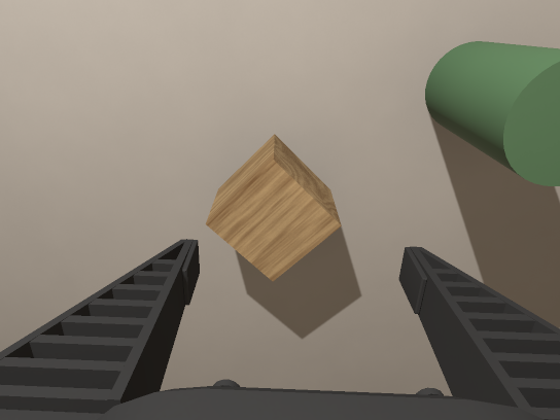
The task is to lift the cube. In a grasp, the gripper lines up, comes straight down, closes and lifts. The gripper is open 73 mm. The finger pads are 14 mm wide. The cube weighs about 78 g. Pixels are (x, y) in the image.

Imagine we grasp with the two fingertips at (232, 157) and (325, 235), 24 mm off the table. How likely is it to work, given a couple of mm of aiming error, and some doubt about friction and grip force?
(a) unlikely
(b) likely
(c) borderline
b
